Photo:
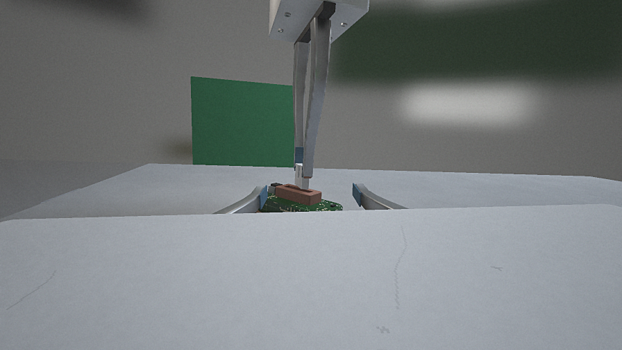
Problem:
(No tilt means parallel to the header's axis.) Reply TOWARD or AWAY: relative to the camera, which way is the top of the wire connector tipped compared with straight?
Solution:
AWAY
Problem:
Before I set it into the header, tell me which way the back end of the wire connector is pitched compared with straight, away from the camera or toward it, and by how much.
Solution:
Away from the camera by 5°
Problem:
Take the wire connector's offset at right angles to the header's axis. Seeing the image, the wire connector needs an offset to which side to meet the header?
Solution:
The left
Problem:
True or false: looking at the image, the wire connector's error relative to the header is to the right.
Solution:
True
